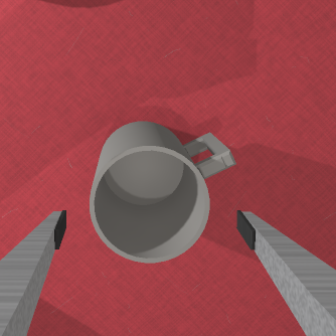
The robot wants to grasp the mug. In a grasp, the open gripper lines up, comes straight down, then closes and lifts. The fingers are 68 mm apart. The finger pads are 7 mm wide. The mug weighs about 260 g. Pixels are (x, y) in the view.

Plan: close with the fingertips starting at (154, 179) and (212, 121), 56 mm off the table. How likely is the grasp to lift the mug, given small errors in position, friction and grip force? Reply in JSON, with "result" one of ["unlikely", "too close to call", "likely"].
{"result": "likely"}
